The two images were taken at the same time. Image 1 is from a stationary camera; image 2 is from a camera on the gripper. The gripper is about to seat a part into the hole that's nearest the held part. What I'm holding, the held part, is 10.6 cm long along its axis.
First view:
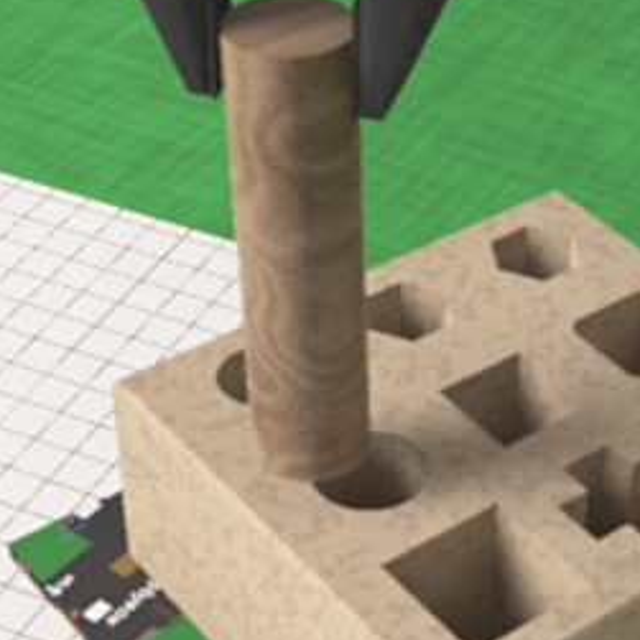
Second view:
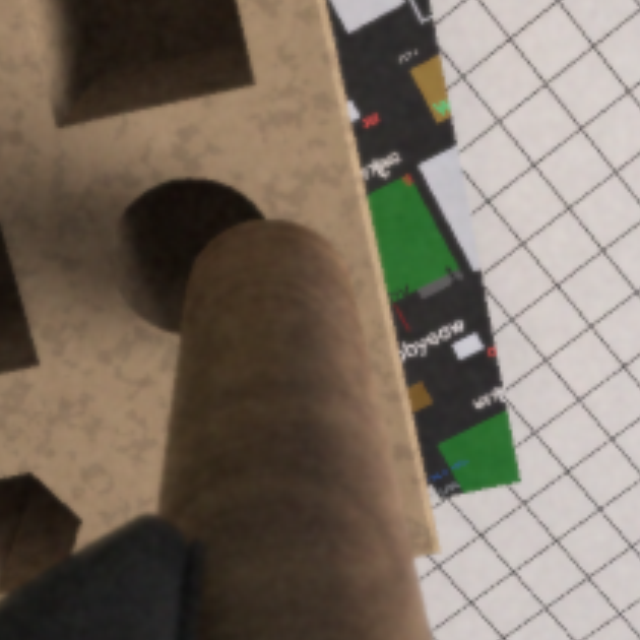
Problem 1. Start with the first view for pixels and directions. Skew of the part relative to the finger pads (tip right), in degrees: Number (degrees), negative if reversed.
3
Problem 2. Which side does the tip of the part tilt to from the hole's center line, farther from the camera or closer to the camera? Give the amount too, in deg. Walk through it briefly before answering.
If it were straight, the part would be seen about 48° from end-on
It's seen about 50° from end-on
Its back end leans 50 - 48 = 2° farther from the camera, so its tip points closer to the camera
Final answer: 2° closer
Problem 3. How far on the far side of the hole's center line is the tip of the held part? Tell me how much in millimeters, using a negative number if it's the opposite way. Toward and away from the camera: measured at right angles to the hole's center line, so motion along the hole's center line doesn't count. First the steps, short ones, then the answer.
The first view: tip at (312, 442), hole at (369, 470)
The second view: tip at (269, 298), hole at (193, 258)
Let g be the gap along the axis, d the offset away from the first view's camera, and s the offset to the right in the first view
s ≈ -12.9 mm
In the first view it looks 6.3 mm out along the axis: 0.74 g + 0.68 d + 0.01 s = 6.3
In the second view it looks 4.3 mm out along the axis: 0.31 g + 0.93 d - 0.2 s = 4.3
Solving: g = 10.1 mm, d = -1.5 mm
Final answer: -1.5
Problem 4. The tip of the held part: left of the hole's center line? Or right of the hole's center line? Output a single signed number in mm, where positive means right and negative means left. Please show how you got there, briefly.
Tip at (312, 442), hole at (369, 470)
Gap along the axis ≈ 10.3 mm
Pushed straight in, it lands at (313, 476)
Its miss has a component of 56.7 px left
Scale that way ≈ 4.41 px/mm
Offset = 56.7 / 4.41 = 12.9 mm
Final answer: -12.9
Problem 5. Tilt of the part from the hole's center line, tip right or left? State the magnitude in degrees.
1° right
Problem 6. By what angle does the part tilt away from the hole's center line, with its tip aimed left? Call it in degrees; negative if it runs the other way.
-1
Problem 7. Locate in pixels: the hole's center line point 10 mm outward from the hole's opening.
(369, 437)
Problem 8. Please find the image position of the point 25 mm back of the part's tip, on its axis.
(307, 355)
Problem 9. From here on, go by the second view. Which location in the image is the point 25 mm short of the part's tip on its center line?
(272, 364)
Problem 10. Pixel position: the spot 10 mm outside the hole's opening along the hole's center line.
(189, 277)
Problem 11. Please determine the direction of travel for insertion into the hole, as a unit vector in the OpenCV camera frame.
[-0.01, -0.24, 0.97]
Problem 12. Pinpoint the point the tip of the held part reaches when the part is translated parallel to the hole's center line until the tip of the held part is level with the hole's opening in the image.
(269, 277)
